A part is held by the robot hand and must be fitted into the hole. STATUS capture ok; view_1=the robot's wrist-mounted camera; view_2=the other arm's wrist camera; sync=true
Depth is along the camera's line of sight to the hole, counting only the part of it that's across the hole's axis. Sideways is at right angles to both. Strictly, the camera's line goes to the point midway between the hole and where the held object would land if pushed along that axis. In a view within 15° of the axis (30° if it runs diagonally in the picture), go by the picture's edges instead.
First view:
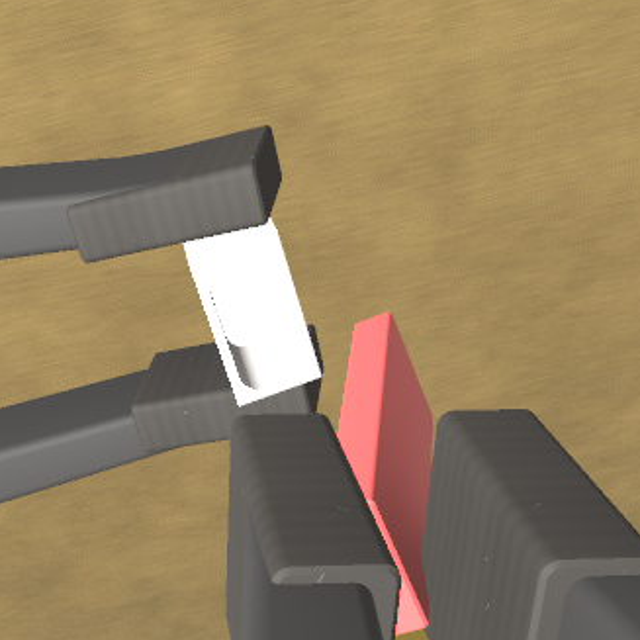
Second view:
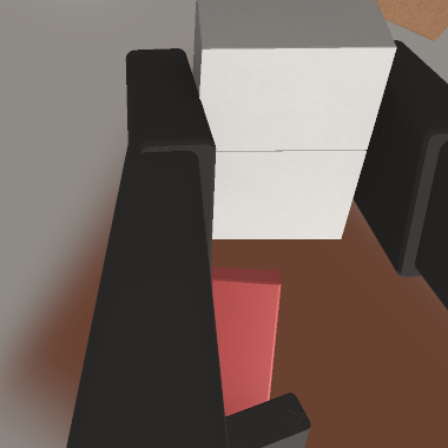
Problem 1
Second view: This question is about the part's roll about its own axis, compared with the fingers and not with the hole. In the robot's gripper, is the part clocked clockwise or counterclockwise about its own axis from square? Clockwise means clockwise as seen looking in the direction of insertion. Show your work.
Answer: Across its tip, its midline runs from x=211, y=272 to x=280, y=276
Square in the fingers, that would run from x=214, y=282 to x=276, y=266
So it's rolled about 27° counterclockwise
Final answer: counterclockwise
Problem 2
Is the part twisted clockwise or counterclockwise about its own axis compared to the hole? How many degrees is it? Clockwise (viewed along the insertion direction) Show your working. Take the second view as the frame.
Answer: Across its tip, its midline runs from x=211, y=272 to x=280, y=276
Matched to the hole, that would run from x=211, y=274 to x=280, y=274
So it's rolled about 6° counterclockwise
Final answer: counterclockwise, 6 deg
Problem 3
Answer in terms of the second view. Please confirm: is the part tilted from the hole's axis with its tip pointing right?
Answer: no
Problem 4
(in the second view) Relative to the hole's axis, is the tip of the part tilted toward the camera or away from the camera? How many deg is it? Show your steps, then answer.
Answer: Tip at x=245, y=274
30 mm back along its center line: x=239, y=362
If it were straight, that would be at x=236, y=337
The difference has a component of 25.6 px toward the camera
At about 3.29 px/mm, that's 25.6 / 3.29 = 7.8 mm
Its back end leans asin(7.8 / 30) = 15° that way, so its tip points away from the camera
Final answer: away, 15 deg
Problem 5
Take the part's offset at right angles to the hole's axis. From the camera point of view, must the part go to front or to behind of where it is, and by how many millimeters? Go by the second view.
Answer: To front, 14.9 mm
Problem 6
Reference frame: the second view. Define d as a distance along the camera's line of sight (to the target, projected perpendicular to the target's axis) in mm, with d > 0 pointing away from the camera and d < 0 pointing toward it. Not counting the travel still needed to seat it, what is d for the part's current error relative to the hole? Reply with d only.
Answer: 14.9
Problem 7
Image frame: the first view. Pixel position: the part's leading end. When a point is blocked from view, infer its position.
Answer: x=394, y=371
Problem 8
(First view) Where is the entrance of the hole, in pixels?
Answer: x=257, y=322
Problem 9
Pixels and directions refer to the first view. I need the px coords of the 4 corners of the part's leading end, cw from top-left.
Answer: x=353, y=323, x=390, y=309, x=433, y=417, x=397, y=429
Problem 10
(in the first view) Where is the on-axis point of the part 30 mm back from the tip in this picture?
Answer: x=384, y=484
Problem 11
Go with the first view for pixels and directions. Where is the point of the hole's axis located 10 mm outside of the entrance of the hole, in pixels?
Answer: x=265, y=342
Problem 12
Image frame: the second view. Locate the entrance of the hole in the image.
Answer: x=261, y=208
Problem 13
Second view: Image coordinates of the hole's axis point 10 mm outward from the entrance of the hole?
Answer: x=255, y=240
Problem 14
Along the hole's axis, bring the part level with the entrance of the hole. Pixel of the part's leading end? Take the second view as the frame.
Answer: x=263, y=153
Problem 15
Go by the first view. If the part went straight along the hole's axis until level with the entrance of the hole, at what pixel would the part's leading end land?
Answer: x=336, y=280
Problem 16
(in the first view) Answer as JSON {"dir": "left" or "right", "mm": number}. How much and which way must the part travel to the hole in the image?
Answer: {"dir": "left", "mm": 14.9}
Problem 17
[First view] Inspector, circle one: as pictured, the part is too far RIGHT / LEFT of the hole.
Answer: Right
